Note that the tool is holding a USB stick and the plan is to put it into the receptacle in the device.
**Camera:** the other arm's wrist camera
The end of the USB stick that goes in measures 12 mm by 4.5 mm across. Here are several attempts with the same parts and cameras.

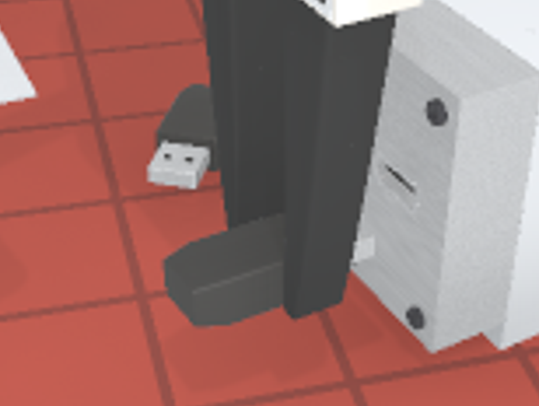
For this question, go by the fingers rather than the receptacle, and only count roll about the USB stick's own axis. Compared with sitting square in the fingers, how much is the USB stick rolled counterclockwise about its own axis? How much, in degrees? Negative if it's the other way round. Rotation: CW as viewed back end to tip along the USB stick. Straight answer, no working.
7

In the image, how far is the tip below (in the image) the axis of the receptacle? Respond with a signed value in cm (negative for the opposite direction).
0.68

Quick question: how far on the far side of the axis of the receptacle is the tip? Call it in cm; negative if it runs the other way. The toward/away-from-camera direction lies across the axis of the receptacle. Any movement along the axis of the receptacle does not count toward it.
0.25
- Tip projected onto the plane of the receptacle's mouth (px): (401, 217)
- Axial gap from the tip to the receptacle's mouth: 1.00 cm

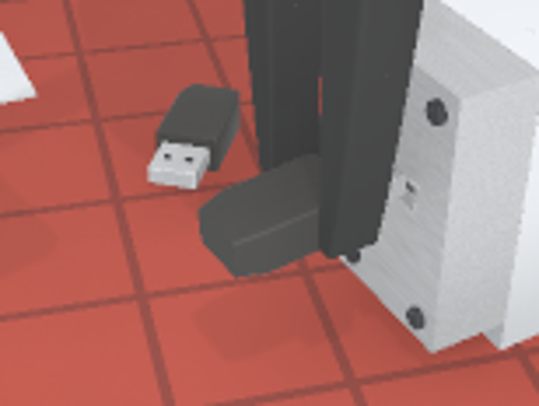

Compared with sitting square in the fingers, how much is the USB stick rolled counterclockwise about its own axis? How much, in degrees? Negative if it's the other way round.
0

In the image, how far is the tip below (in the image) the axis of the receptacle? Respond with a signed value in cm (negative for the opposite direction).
-0.29

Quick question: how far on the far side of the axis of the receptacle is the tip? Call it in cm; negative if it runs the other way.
-0.17
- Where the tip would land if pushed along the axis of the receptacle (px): (395, 167)
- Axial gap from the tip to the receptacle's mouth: 0.17 cm

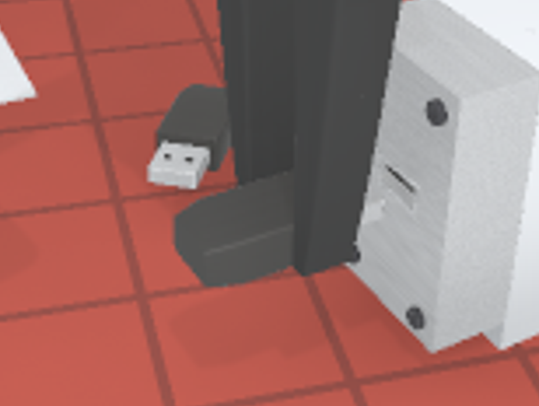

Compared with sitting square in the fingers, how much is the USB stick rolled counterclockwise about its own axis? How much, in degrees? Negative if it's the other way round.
0

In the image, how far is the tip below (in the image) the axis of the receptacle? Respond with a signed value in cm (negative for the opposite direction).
0.00

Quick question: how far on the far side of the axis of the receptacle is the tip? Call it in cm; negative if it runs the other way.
0.00
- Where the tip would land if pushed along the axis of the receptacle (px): (396, 183)
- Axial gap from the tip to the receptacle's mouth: 0.66 cm

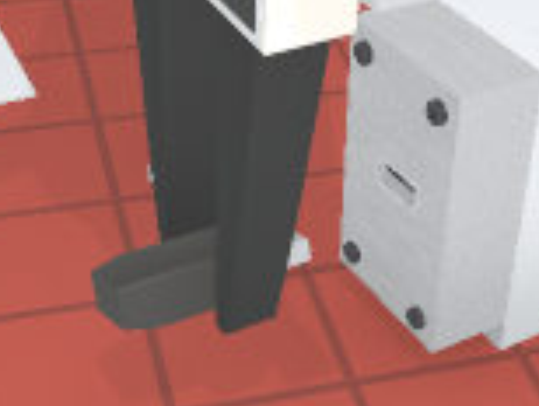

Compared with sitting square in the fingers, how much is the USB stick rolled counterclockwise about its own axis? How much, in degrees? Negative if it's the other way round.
23

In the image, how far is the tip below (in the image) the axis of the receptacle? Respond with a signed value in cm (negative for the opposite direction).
0.45

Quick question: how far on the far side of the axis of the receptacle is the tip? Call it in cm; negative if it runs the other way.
0.40
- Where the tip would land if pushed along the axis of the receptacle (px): (394, 207)
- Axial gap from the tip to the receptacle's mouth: 2.28 cm

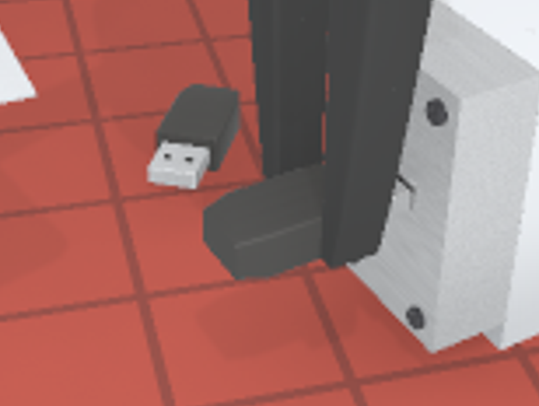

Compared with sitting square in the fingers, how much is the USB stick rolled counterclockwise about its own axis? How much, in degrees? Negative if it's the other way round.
0

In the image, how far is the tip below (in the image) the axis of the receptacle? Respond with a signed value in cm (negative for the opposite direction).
0.01

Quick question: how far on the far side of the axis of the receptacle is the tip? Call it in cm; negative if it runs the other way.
0.00
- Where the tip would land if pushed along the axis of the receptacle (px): (396, 183)
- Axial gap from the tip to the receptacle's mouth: 0.08 cm
